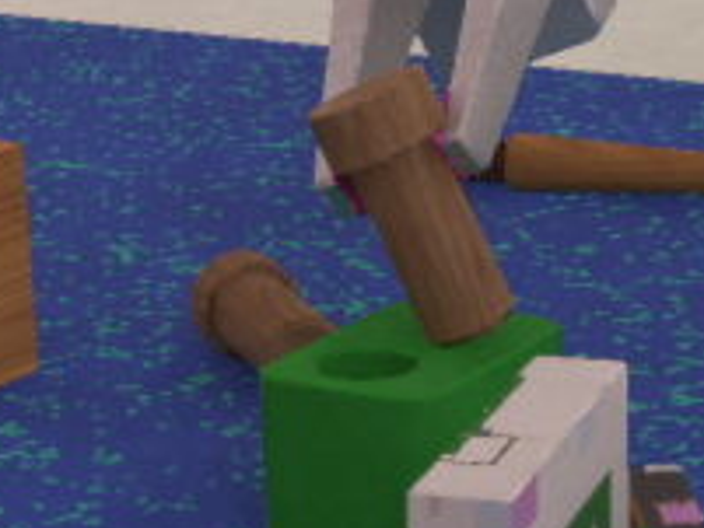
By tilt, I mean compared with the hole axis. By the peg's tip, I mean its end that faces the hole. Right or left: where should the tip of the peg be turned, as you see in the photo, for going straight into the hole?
left
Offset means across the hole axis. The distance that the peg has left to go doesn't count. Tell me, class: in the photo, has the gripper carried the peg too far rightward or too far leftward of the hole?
It has carried it too far rightward.
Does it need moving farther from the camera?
No.
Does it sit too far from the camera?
Yes.
